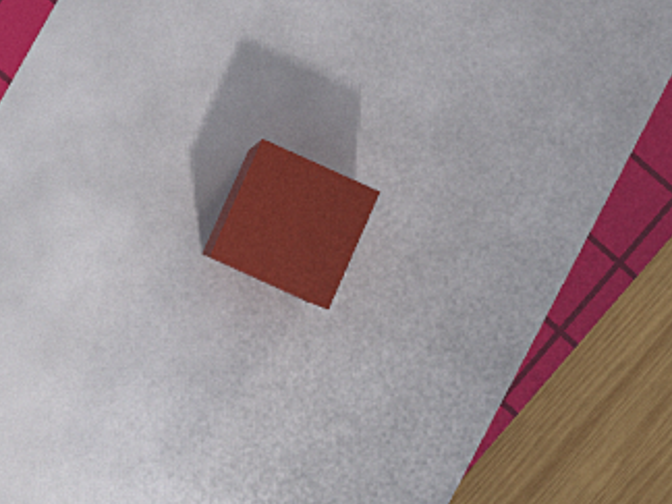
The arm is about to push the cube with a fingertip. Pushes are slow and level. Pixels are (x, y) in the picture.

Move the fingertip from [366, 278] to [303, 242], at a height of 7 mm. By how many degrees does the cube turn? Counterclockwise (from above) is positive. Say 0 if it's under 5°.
0
